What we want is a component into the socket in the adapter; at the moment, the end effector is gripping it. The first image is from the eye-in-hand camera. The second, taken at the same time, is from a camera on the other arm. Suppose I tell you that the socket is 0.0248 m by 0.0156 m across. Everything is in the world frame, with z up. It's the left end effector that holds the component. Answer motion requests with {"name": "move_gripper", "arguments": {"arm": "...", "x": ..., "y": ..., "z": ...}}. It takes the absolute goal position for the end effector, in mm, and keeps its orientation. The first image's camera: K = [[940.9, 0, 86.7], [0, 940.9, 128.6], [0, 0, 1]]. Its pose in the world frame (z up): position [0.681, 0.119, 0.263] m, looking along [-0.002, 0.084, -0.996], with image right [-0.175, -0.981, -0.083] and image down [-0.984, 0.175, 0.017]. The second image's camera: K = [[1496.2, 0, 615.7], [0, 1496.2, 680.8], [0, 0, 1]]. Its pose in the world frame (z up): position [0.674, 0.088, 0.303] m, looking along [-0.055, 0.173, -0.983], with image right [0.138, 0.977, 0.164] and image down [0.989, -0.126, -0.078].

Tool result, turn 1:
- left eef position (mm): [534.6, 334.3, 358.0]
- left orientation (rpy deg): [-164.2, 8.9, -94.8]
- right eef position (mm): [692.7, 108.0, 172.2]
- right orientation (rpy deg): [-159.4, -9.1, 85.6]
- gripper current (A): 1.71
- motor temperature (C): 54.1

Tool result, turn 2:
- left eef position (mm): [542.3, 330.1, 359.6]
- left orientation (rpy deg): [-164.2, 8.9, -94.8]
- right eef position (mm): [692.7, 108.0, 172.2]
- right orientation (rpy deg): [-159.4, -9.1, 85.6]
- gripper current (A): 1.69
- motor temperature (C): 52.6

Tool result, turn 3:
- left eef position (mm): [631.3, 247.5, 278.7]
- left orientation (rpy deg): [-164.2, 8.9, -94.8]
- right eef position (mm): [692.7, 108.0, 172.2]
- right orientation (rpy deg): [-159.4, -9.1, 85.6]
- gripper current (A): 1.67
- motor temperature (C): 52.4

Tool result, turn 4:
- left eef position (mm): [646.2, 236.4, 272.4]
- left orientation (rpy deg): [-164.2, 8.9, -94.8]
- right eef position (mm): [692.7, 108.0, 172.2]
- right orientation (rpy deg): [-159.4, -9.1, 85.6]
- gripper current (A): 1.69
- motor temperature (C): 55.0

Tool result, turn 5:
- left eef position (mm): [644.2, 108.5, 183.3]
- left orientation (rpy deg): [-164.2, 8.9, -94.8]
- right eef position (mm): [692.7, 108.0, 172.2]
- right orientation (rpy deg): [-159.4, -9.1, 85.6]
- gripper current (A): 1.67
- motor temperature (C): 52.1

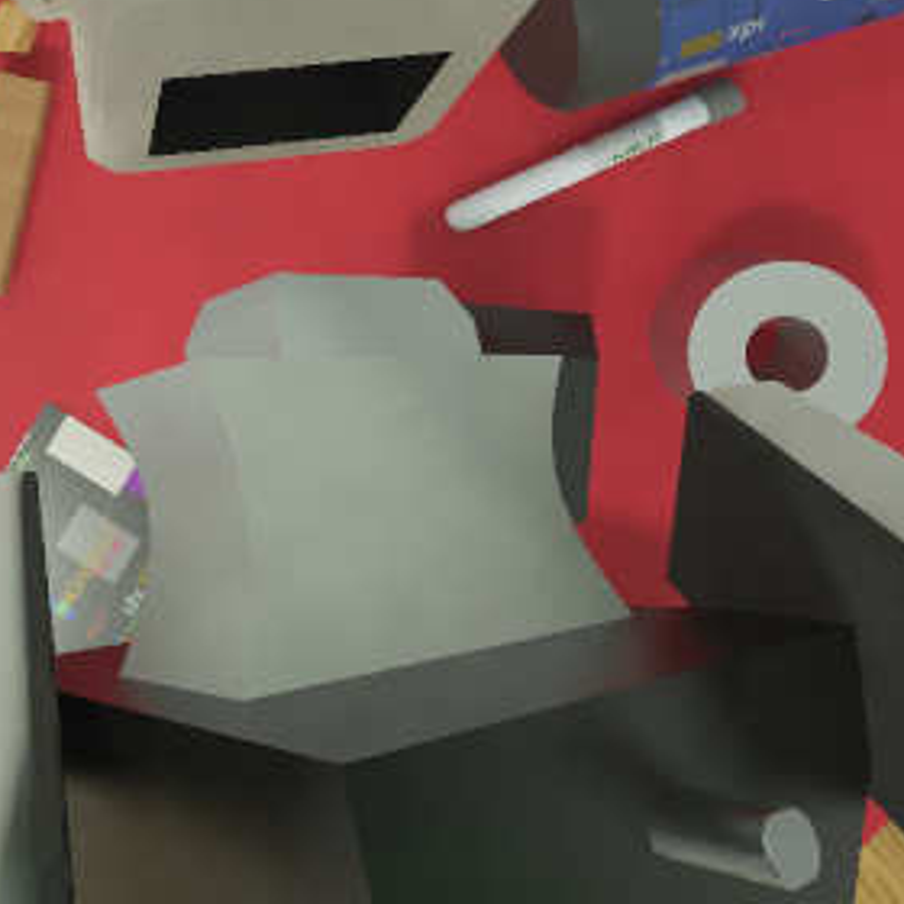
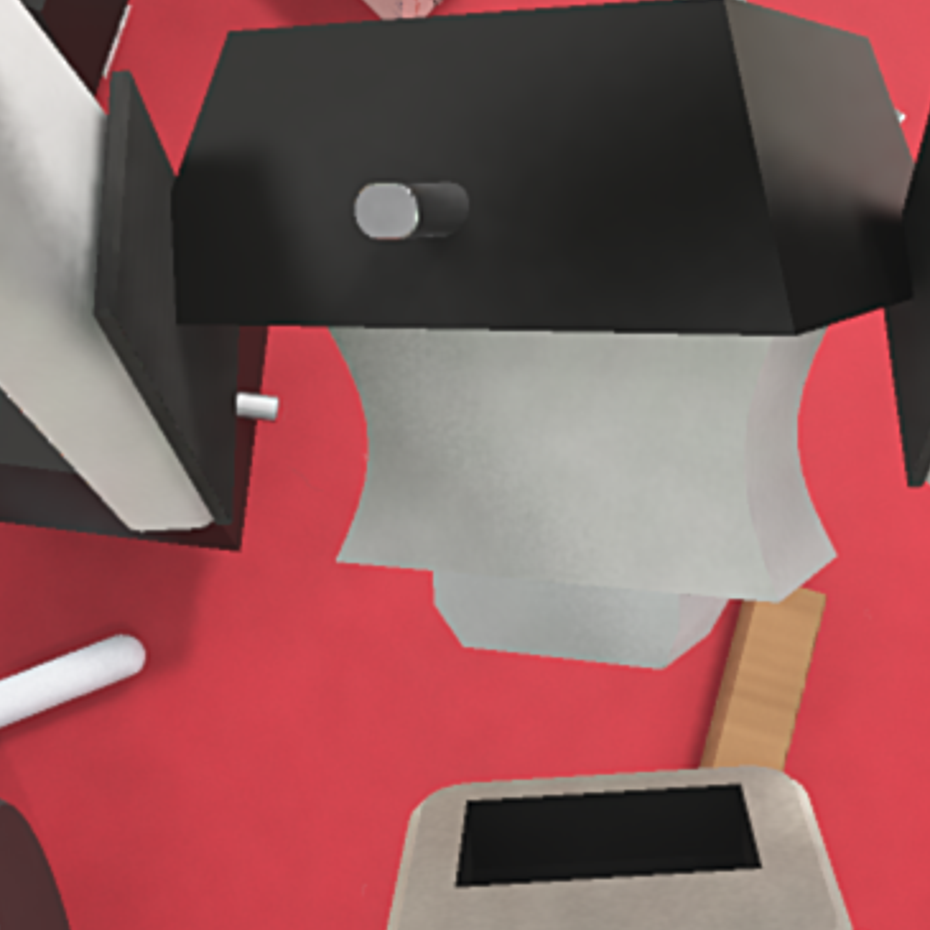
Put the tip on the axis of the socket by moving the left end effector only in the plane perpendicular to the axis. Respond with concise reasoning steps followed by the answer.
Now at [644.2, 108.5, 183.3]
Move by [2.3, -0.3, 4.8]
x: 644.2 + 2.3 = 646.5
y: 108.5 - 0.3 = 108.2
z: 183.3 + 4.8 = 188.1
=> {"name": "move_gripper", "arguments": {"arm": "left", "x": 646.5, "y": 108.2, "z": 188.1}}
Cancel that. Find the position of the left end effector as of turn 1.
[534.6, 334.3, 358.0]
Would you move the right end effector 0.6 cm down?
{"name": "move_gripper", "arguments": {"arm": "right", "x": 692.7, "y": 108.0, "z": 166.2}}
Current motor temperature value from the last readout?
52.1 C
